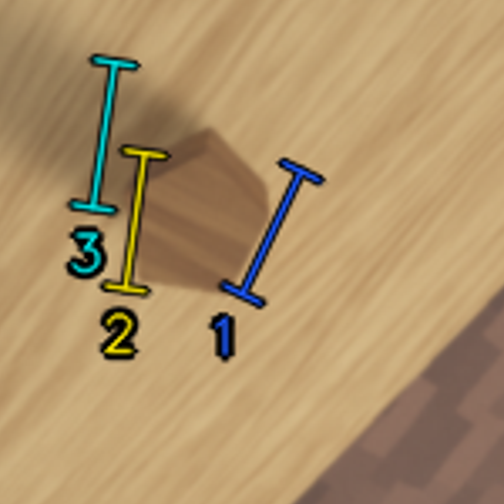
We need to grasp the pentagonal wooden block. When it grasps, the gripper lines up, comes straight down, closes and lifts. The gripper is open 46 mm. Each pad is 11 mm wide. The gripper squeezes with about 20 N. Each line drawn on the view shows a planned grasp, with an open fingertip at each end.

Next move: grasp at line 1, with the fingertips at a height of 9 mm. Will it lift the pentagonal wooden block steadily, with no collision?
No.
